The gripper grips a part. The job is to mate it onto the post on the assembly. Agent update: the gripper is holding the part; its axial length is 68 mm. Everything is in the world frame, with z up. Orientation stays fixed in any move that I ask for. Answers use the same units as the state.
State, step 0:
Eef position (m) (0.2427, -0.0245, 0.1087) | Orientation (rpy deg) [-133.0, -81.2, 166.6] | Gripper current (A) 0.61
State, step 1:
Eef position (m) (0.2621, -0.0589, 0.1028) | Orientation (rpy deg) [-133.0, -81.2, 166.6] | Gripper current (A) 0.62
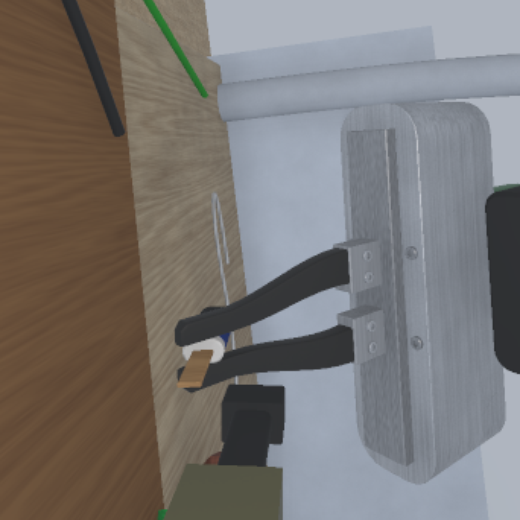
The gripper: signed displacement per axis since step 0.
(0.0194, -0.0344, -0.0059)
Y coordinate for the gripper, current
-0.0589
